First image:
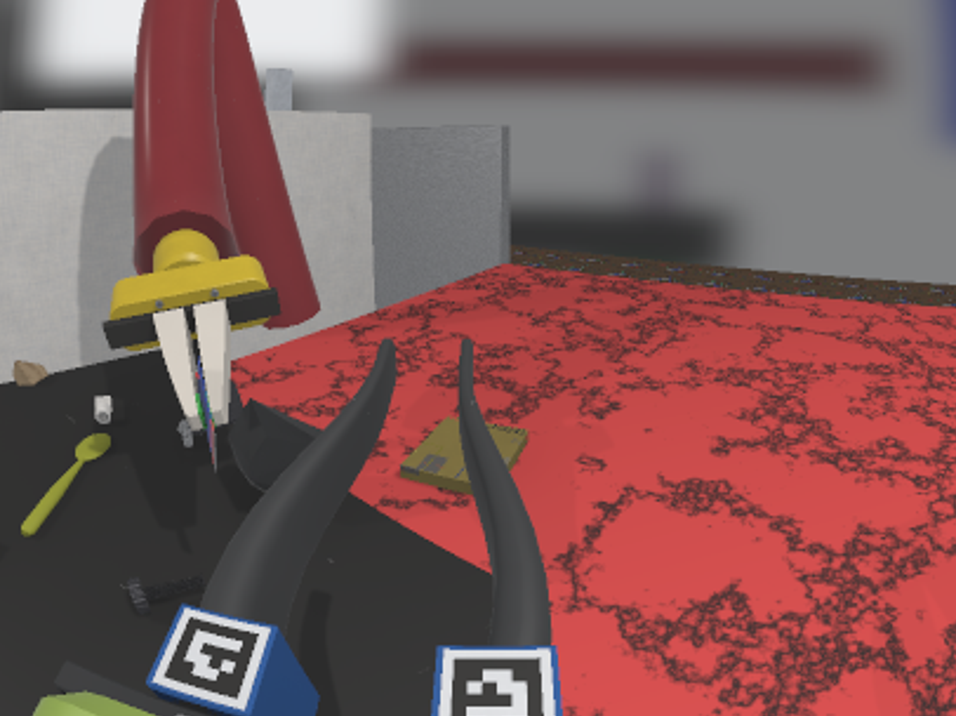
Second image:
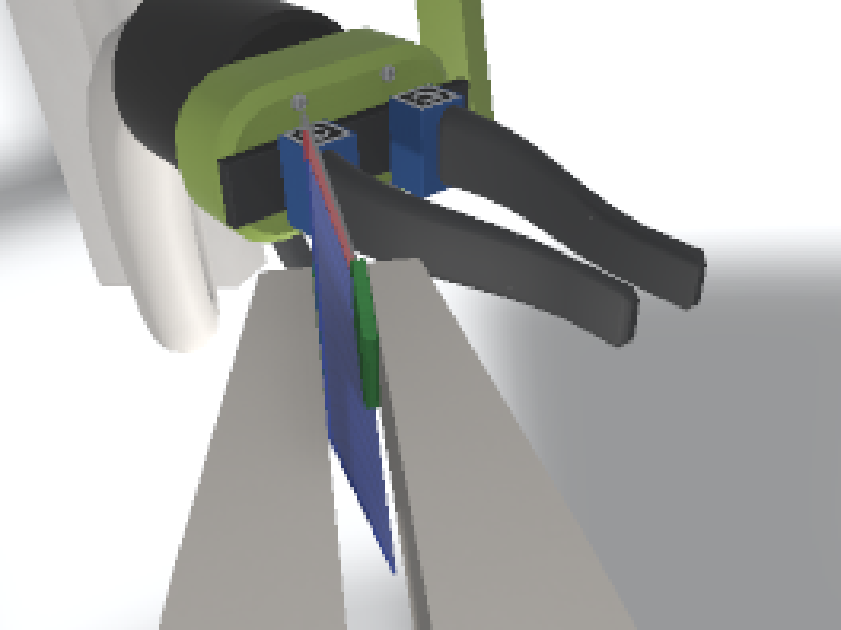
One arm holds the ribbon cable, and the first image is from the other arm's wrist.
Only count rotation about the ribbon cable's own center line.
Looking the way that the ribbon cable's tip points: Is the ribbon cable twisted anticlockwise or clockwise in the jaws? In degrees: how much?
Anticlockwise, 13 degrees
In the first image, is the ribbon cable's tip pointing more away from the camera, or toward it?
Toward
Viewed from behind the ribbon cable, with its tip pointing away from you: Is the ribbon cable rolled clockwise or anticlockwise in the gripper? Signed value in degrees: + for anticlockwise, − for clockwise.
13
